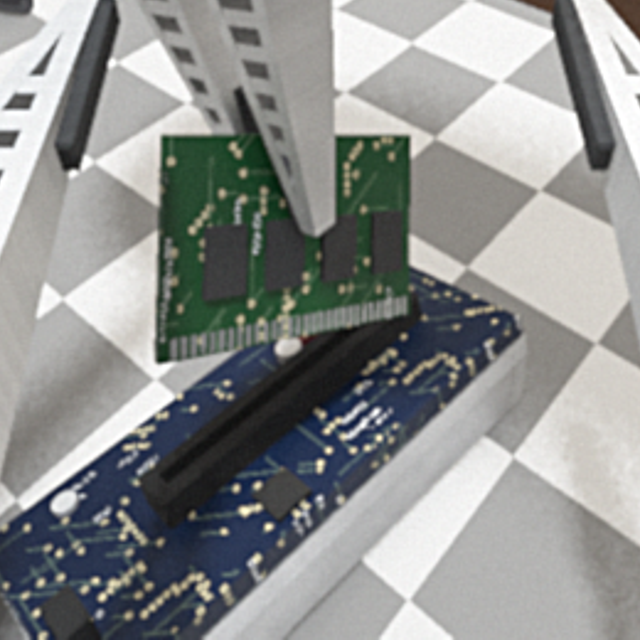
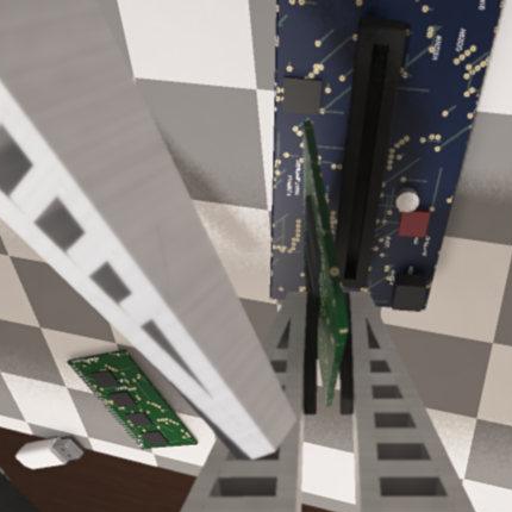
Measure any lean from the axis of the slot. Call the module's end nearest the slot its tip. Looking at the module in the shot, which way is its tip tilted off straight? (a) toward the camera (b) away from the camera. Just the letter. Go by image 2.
a
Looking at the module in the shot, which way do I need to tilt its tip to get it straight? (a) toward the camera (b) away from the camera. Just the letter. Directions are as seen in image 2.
b
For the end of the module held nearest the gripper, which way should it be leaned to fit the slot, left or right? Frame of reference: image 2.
left
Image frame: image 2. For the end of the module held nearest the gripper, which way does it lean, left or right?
right
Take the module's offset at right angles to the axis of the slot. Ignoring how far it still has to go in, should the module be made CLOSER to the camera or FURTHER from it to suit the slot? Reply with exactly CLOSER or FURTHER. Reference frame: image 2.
FURTHER
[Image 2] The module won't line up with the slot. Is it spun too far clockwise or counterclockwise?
It's spun 5° too far counterclockwise.
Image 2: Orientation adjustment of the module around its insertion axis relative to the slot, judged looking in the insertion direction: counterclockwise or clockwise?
clockwise
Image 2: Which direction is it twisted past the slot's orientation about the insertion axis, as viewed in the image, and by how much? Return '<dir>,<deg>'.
counterclockwise,5
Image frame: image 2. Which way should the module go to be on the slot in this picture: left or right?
right
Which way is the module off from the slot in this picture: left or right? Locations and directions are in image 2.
left
